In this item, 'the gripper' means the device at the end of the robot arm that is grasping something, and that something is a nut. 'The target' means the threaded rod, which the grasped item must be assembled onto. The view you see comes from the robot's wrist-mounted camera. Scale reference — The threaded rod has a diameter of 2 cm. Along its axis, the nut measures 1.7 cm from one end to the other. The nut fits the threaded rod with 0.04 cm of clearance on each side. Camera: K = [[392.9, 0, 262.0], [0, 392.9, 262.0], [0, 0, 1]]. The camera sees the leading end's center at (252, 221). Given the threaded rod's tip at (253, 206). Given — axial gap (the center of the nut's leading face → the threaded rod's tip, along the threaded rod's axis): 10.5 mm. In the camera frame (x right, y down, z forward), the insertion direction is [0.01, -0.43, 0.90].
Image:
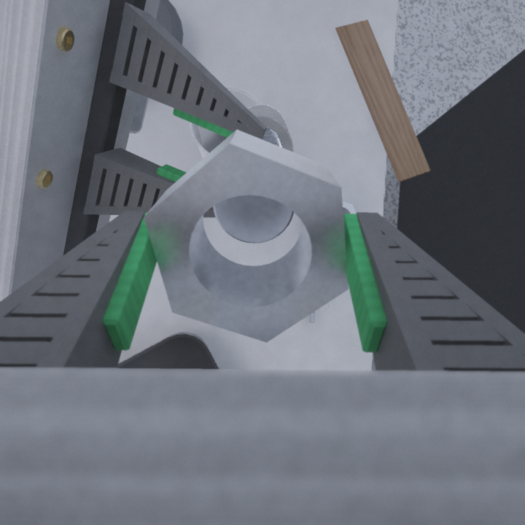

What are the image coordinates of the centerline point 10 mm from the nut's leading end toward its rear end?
(251, 239)
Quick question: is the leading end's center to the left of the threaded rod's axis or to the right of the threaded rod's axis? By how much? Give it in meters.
0.000 m
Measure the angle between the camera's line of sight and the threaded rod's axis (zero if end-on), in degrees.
18 deg
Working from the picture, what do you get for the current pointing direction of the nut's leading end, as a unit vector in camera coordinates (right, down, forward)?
[0.00, -0.43, 0.90]
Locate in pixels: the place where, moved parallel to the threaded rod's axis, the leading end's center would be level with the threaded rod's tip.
(254, 205)
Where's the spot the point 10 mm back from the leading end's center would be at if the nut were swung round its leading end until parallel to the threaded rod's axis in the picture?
(251, 239)
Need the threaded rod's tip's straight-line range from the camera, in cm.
9.2 cm
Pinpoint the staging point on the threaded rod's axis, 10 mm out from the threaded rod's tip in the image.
(252, 220)
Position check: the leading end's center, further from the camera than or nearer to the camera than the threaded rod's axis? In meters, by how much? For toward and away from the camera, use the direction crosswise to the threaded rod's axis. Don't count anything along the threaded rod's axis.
0.000 m
